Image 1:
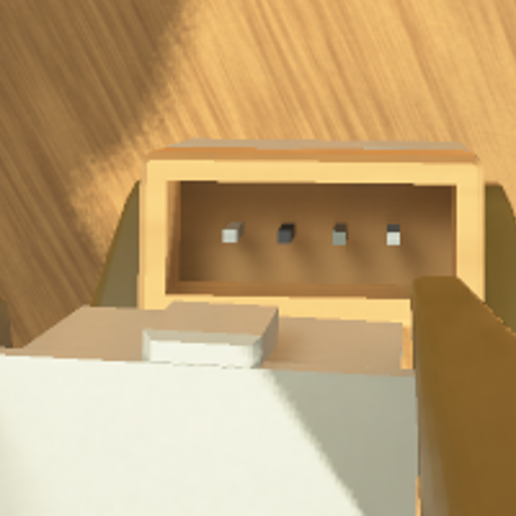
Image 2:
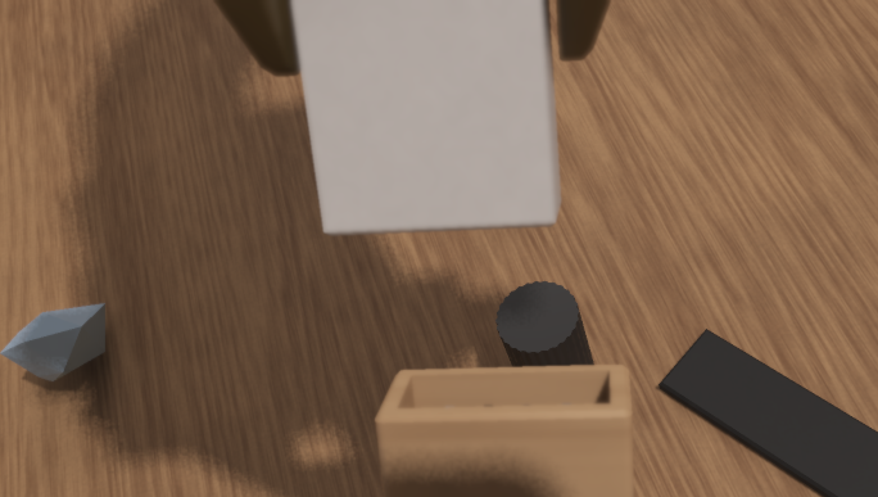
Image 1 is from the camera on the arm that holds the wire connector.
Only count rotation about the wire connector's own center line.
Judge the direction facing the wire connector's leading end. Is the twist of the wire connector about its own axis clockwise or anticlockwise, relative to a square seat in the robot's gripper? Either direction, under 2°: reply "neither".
Anticlockwise

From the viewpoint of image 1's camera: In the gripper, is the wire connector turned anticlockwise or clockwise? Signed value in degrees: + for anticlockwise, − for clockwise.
-5

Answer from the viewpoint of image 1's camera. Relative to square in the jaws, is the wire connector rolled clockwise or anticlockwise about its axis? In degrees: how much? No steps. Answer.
5° clockwise
